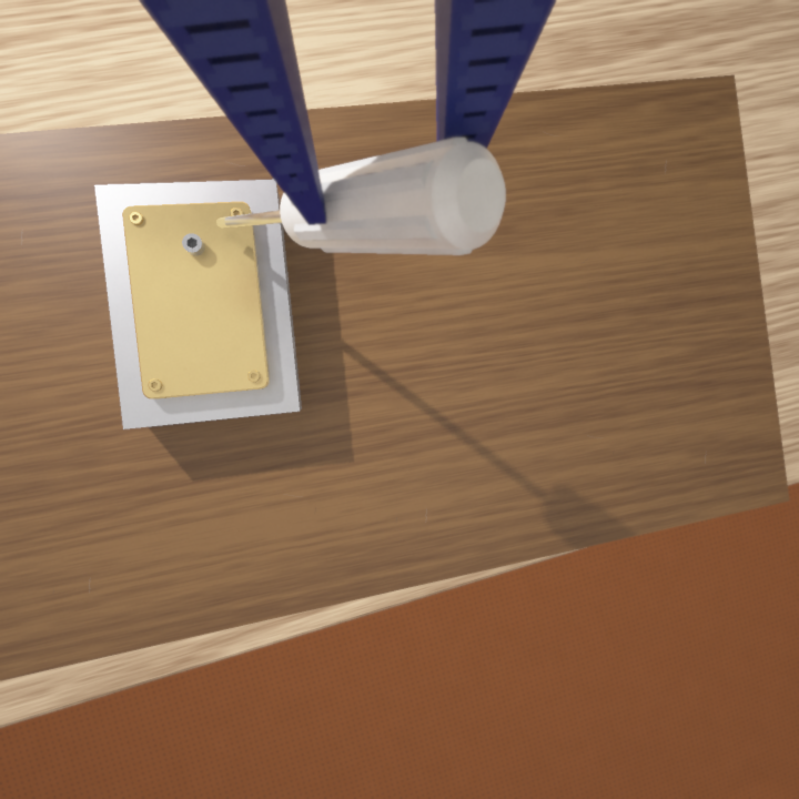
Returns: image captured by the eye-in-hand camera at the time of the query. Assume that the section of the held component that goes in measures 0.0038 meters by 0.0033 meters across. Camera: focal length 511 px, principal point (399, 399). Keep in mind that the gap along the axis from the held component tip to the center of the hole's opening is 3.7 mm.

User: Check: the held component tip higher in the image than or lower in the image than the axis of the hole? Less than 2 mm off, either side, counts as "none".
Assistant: higher

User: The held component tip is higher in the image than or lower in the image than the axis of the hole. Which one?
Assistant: higher

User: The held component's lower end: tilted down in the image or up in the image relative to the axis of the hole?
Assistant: up

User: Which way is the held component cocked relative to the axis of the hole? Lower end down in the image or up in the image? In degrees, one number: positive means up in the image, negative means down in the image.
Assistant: 13

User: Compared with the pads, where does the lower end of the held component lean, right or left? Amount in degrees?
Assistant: left, 35 degrees

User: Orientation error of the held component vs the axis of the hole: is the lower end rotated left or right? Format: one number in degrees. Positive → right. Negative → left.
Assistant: -28

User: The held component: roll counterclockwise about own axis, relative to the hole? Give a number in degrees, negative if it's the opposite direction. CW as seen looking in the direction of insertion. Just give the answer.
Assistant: 0

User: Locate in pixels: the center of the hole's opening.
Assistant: (192, 242)

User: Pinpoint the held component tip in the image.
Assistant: (220, 222)

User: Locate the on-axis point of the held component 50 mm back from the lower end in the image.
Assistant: (273, 217)

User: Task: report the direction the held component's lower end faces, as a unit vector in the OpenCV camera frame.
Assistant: [-0.60, -0.23, 0.77]

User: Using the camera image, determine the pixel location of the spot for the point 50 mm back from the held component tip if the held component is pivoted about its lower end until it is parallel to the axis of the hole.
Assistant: (188, 167)

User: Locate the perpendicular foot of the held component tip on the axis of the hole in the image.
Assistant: (189, 240)

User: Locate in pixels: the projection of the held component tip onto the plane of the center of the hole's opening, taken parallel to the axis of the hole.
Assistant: (222, 225)
